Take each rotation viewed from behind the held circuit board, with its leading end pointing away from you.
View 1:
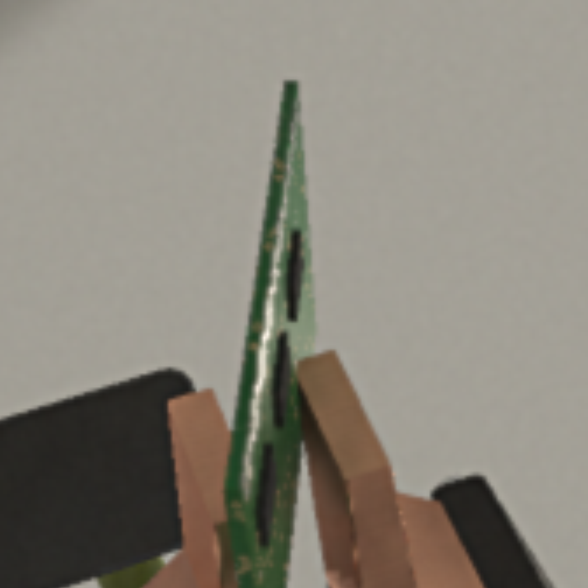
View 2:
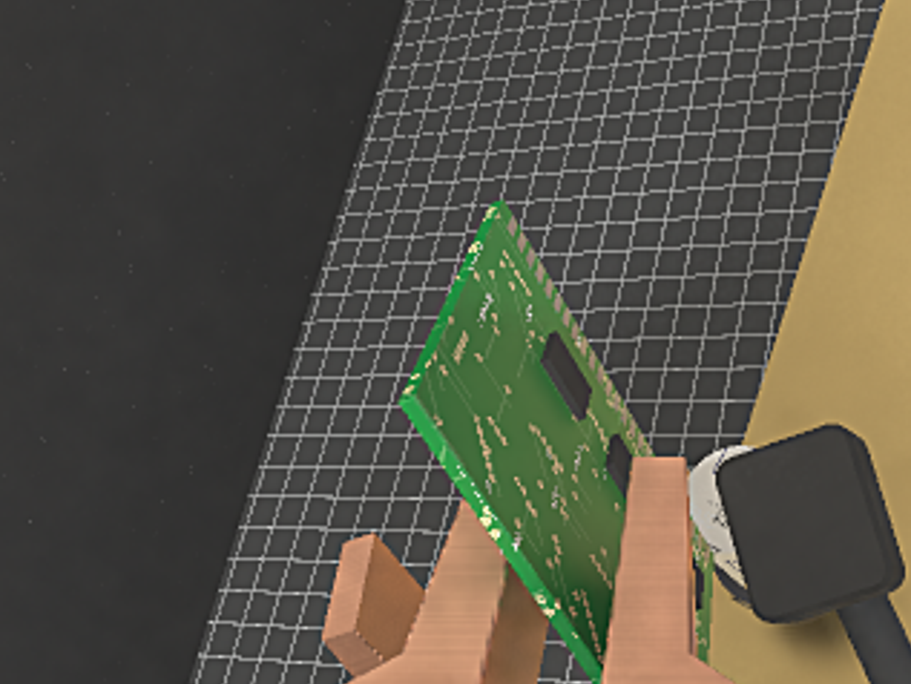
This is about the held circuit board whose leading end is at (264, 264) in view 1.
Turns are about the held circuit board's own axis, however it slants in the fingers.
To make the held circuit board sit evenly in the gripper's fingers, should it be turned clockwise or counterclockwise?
clockwise

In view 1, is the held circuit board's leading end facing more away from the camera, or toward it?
toward

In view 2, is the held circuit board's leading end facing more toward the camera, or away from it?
away

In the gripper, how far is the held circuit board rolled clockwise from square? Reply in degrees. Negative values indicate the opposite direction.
-24
